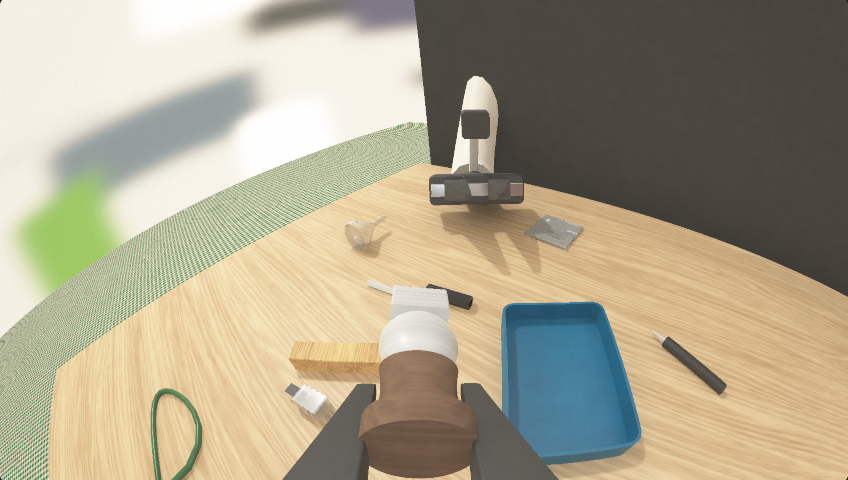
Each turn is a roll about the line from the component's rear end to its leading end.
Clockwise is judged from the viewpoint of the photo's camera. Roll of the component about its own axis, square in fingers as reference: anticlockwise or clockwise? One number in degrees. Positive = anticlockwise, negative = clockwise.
-5
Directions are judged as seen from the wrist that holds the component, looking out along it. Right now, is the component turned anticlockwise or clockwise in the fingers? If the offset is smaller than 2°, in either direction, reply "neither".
clockwise
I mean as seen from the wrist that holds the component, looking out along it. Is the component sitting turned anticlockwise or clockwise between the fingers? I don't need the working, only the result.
clockwise
